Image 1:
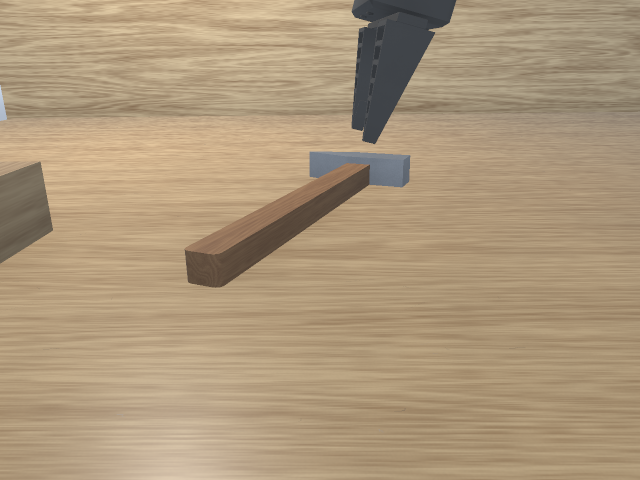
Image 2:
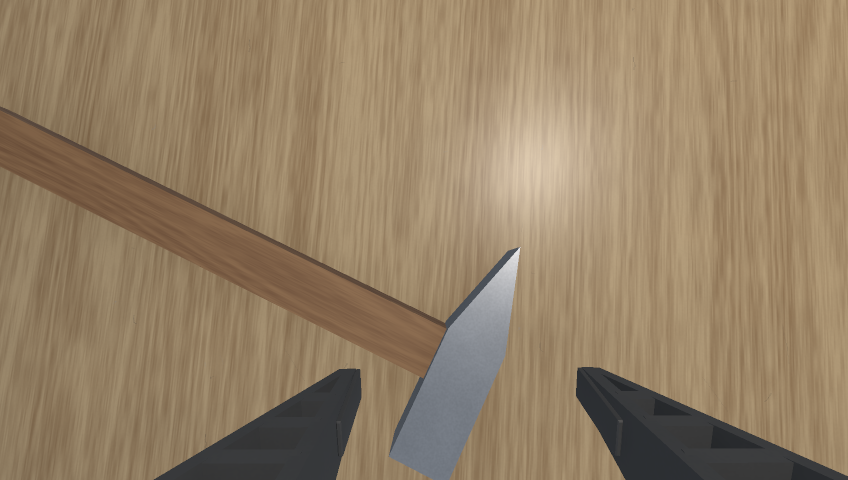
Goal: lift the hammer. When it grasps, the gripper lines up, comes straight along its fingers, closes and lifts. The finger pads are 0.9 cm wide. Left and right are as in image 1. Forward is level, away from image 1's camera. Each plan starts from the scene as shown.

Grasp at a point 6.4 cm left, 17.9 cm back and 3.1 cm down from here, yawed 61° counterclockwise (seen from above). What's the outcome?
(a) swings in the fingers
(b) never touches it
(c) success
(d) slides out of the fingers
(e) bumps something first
a

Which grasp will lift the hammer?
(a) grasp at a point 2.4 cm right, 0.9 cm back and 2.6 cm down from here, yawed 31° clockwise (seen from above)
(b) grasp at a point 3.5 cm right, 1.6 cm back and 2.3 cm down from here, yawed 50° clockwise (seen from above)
(a)

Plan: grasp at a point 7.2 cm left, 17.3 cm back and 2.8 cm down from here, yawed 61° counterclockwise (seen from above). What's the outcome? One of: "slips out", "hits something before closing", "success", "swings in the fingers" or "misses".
swings in the fingers

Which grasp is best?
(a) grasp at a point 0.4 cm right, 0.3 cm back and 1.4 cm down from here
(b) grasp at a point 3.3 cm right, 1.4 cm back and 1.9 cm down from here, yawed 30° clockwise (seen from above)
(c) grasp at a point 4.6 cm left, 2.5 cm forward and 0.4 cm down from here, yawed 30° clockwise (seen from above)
(b)

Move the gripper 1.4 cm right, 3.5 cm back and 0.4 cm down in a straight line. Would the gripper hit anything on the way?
No

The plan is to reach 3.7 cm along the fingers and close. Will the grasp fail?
Yes

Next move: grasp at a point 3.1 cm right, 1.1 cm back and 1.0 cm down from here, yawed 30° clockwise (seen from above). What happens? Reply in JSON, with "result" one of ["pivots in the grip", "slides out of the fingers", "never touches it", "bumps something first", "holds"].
{"result": "never touches it"}

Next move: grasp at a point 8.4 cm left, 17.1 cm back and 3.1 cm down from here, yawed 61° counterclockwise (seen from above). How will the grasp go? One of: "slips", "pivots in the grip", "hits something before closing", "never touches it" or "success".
pivots in the grip

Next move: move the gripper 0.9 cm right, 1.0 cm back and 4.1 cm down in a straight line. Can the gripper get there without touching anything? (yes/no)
no

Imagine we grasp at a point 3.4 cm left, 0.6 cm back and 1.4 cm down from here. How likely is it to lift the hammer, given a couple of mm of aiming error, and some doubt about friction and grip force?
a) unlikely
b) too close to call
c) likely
b
